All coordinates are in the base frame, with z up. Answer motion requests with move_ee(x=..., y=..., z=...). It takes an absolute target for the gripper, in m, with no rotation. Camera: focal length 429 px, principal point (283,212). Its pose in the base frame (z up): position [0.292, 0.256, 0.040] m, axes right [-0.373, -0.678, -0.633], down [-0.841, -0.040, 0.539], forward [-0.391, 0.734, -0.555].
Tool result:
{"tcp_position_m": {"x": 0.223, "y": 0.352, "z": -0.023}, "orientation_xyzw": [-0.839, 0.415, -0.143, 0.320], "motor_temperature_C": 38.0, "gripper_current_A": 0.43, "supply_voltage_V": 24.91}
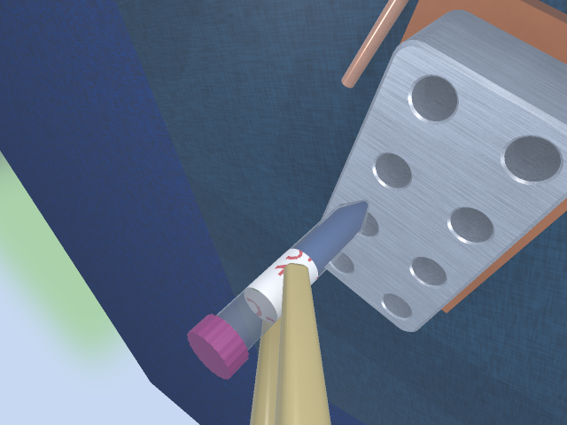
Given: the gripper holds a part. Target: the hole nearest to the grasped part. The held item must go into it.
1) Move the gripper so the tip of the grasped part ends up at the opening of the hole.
move_ee(x=0.221, y=0.357, z=-0.050)
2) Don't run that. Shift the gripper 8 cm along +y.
move_ee(x=0.223, y=0.432, z=-0.023)
